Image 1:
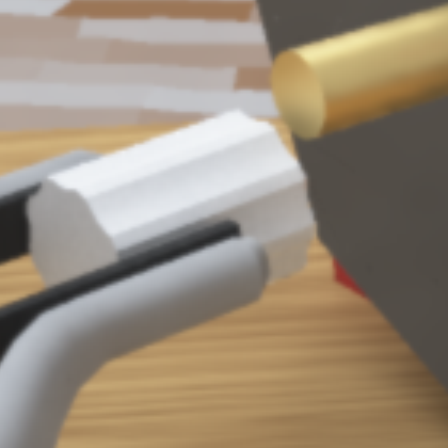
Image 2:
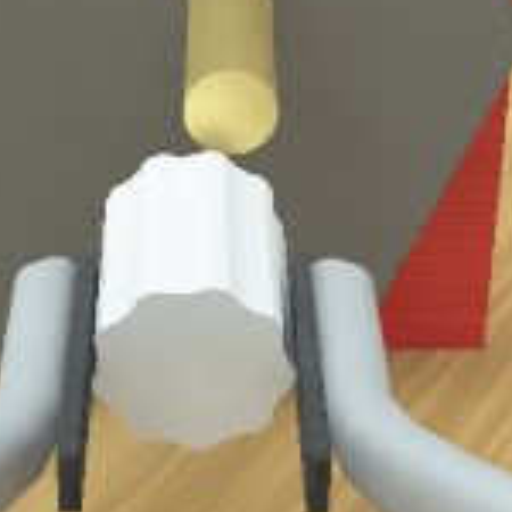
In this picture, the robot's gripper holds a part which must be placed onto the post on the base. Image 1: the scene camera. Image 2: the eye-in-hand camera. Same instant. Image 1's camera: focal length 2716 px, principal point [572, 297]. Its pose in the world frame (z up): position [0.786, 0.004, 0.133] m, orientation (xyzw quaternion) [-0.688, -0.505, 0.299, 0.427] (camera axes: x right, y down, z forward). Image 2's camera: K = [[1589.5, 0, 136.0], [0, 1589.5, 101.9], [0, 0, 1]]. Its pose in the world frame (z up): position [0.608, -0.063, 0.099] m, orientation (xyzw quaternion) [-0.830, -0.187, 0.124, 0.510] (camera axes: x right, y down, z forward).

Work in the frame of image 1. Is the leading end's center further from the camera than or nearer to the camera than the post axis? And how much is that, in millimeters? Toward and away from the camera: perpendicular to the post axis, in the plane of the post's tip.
8.1 mm further
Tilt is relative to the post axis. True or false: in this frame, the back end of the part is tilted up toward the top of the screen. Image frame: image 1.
False
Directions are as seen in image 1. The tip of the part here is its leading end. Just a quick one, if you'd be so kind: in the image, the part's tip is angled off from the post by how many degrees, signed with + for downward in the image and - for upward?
-2°
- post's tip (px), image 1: [297, 95]
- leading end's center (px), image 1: [264, 193]
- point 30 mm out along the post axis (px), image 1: [13, 180]
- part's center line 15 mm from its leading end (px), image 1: [132, 243]
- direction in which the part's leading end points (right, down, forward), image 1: [0.74, -0.33, 0.59]
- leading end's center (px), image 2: [192, 225]
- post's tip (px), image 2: [230, 112]
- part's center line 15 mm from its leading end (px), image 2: [192, 325]
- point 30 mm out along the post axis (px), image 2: [232, 301]
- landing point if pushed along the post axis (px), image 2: [192, 216]
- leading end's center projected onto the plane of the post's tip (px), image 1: [279, 188]
